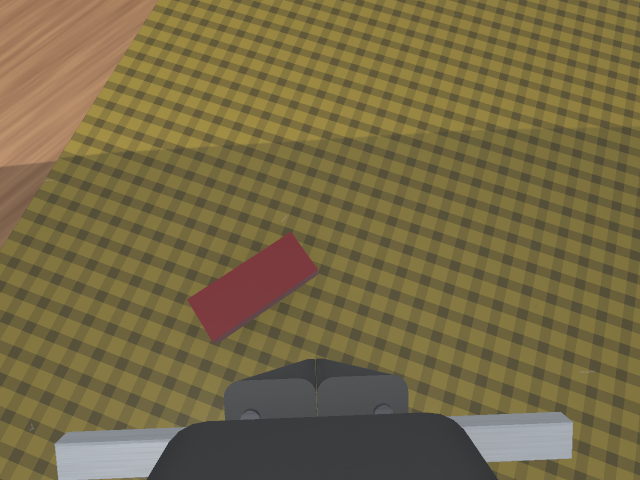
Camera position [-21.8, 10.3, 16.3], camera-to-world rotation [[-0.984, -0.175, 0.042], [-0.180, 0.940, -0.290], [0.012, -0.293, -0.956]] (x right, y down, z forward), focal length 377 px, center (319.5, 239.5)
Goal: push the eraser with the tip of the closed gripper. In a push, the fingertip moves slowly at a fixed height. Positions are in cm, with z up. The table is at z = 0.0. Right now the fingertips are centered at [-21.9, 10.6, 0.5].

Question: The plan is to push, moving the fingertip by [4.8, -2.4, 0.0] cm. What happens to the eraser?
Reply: It slides, and turns clockwise by about 45° (seen from above).

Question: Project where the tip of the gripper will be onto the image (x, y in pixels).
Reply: [213, 283]

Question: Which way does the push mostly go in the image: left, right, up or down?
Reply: left
